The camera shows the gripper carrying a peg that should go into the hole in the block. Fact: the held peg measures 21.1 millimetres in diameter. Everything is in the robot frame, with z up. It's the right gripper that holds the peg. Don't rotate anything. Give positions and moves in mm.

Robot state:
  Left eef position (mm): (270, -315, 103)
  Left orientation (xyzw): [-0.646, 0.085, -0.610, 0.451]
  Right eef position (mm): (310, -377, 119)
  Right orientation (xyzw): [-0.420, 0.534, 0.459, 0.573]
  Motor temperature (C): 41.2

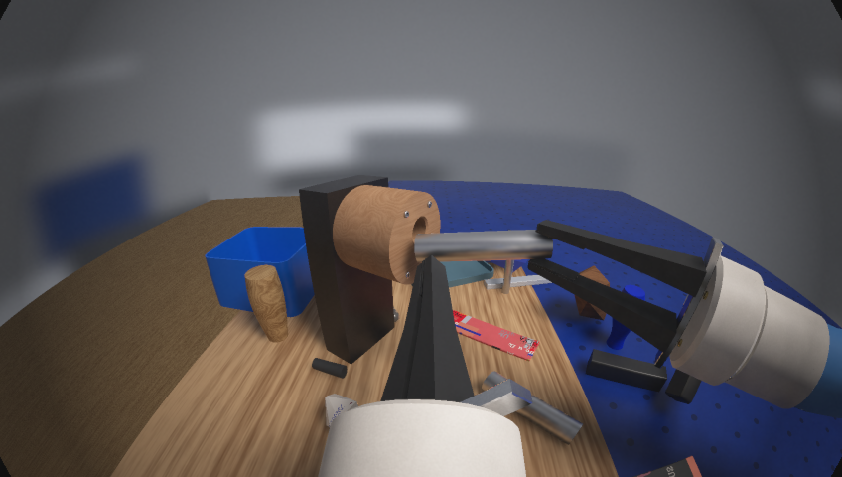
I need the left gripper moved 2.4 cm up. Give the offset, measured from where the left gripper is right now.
(0, 0, 24)
